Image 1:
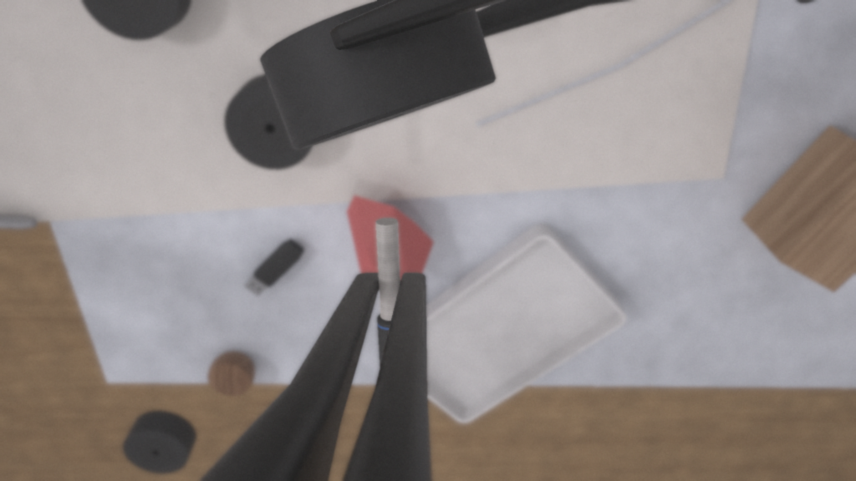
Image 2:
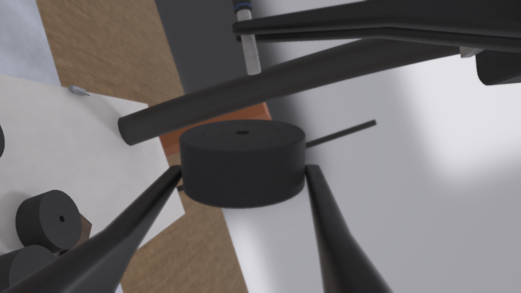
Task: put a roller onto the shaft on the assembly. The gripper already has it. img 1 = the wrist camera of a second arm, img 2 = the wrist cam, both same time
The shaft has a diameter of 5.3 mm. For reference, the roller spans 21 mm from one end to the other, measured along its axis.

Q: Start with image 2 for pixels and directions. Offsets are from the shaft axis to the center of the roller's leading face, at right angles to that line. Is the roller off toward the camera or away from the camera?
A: toward the camera
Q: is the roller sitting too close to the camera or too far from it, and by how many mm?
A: too close to the camera, 1.5 mm
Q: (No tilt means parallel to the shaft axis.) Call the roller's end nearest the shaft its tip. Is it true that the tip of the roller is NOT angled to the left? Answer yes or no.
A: yes
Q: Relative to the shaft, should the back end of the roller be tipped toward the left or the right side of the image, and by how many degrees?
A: Toward the right side, 8 degrees
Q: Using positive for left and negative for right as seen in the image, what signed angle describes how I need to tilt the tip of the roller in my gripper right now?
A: 8°
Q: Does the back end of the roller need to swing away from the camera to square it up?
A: No
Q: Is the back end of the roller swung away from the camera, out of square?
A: Yes
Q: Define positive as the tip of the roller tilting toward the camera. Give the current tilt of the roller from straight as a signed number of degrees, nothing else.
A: 19
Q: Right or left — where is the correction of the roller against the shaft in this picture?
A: Right
